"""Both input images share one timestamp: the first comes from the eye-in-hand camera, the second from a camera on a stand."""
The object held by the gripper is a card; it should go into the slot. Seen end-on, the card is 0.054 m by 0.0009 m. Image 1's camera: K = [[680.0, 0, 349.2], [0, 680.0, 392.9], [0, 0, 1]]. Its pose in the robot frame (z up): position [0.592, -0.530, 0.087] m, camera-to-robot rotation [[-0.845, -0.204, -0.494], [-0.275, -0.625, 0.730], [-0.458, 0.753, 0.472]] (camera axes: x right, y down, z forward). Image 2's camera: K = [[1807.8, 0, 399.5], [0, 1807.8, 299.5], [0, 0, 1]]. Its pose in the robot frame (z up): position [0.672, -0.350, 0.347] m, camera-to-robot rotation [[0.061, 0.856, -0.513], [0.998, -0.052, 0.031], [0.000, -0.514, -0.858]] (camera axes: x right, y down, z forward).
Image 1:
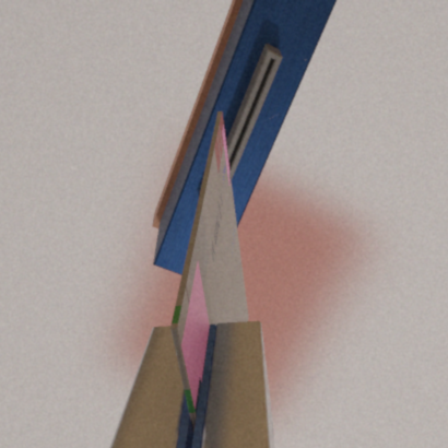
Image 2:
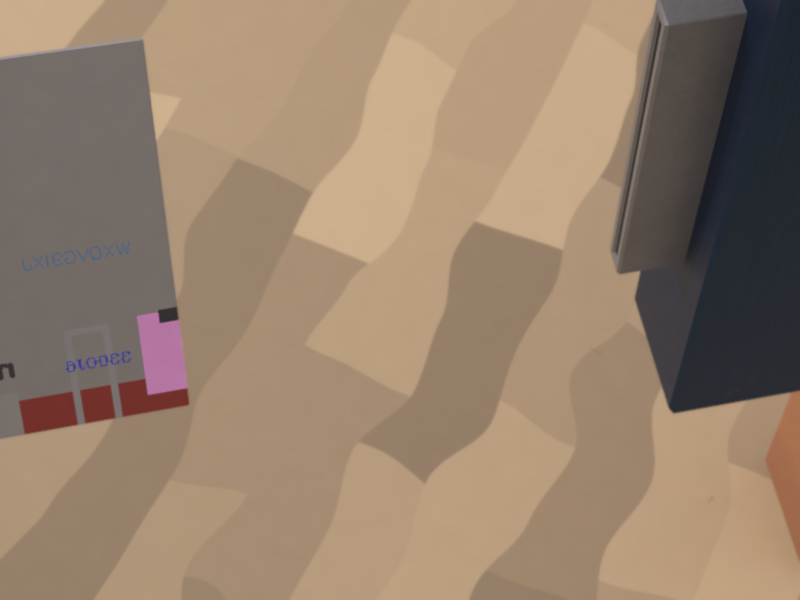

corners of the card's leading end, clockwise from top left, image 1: (218, 117), (222, 117), (248, 310), (244, 311)
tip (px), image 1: (234, 223)
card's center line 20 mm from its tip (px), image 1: (230, 263)
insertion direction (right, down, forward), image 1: [-0.16, -0.59, 0.79]
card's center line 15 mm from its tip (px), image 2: (52, 249)
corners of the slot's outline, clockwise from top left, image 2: (656, 21), (659, 29), (615, 256), (613, 249)
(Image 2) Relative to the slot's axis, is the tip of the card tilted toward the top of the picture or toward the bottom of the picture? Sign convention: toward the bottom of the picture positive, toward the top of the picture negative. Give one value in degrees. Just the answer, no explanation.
0
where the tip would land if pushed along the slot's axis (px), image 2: (640, 153)
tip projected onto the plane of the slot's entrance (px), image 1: (230, 145)
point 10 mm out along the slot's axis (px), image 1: (239, 151)
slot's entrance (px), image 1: (239, 142)
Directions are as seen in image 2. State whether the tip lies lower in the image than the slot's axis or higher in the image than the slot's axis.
lower
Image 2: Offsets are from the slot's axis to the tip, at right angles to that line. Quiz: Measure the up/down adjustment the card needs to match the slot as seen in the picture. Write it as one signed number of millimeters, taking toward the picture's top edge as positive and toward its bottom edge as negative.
+1 mm
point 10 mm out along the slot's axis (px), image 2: (563, 161)
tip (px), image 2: (167, 231)
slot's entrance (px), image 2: (634, 149)
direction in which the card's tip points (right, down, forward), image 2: [0.97, -0.17, 0.19]
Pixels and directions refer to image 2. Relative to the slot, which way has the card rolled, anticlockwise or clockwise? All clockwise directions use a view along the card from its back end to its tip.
anticlockwise
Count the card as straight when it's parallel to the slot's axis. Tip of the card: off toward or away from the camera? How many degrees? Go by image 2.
Away, 5°
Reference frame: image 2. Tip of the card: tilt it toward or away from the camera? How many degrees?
Toward, 5°
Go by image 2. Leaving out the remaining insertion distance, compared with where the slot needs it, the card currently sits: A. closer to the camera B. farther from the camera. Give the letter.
A
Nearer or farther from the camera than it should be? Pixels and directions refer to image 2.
nearer
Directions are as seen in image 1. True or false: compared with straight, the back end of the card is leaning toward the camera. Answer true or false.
false
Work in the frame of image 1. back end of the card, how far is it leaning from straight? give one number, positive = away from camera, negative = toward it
+3°
